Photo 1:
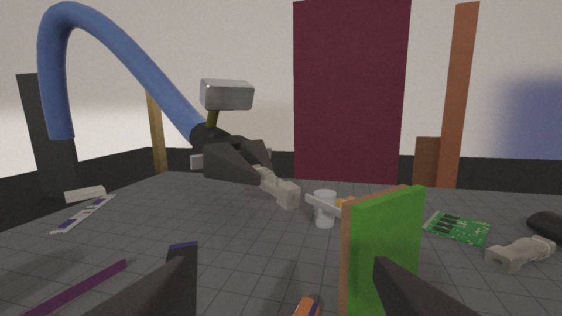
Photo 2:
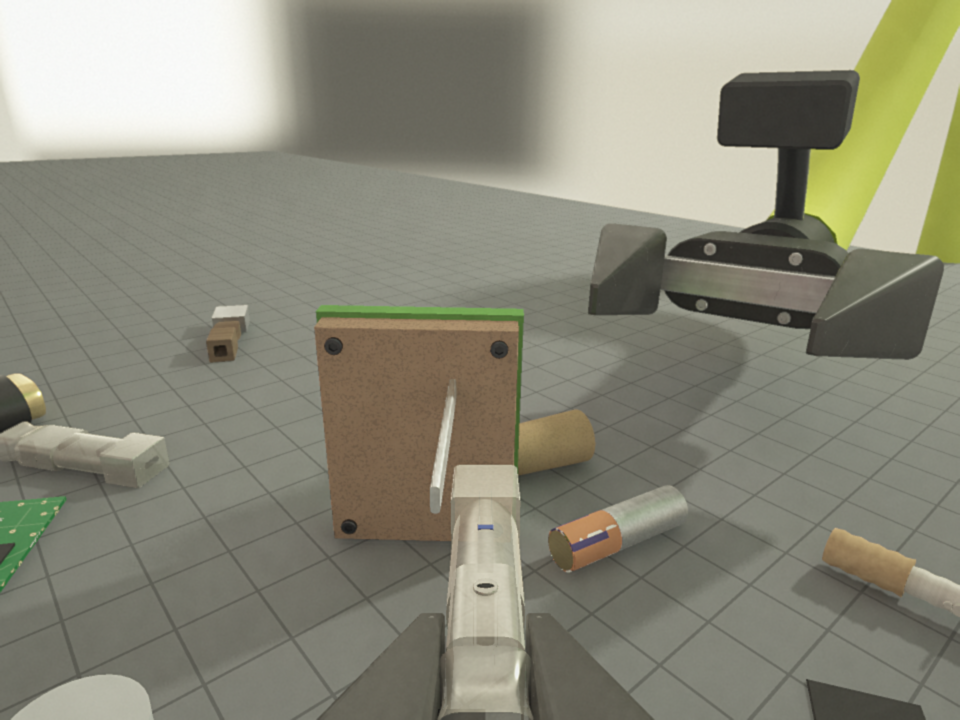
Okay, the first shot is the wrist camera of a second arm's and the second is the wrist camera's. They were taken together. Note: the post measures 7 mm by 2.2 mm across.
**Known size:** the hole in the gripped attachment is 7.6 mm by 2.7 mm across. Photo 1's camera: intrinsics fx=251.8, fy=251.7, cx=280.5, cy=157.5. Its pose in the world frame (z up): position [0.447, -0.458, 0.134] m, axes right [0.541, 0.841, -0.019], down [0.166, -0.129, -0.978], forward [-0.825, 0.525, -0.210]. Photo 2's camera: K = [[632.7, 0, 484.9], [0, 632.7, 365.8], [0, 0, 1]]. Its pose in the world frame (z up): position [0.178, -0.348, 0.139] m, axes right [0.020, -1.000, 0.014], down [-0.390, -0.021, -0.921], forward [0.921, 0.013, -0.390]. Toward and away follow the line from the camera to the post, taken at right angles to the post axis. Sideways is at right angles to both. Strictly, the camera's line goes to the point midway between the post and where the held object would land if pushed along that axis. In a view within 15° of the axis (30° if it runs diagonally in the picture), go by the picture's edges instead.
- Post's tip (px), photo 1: (306, 197)
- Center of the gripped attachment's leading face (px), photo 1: (293, 198)
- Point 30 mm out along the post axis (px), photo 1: (285, 187)
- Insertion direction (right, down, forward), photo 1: [0.54, 0.17, -0.82]
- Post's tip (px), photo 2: (435, 500)
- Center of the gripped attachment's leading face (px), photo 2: (485, 503)
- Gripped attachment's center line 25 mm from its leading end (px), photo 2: (485, 571)
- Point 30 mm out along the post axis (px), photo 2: (418, 600)
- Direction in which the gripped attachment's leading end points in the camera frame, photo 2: [0.00, -0.27, 0.96]
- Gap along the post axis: 0.0017 m
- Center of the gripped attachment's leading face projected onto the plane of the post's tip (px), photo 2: (485, 498)
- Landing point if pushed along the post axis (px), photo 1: (295, 199)
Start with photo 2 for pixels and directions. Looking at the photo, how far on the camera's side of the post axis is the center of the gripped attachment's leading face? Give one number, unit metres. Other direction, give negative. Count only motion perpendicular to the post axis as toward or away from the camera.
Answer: +0.0016
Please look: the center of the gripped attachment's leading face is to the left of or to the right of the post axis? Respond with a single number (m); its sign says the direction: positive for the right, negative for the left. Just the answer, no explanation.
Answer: +0.0110
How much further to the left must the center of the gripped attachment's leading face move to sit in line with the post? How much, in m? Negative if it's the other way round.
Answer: +0.0110
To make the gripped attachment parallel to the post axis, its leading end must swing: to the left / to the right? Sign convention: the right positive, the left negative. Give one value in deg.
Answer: +0.5
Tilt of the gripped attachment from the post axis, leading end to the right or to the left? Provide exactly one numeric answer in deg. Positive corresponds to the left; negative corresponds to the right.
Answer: +0.5
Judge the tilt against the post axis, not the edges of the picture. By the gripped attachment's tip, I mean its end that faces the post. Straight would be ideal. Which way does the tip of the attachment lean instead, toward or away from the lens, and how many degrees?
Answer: Away from the lens, 7.1°
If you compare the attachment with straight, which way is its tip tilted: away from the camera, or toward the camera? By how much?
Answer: Away from the camera, 7.1 degrees
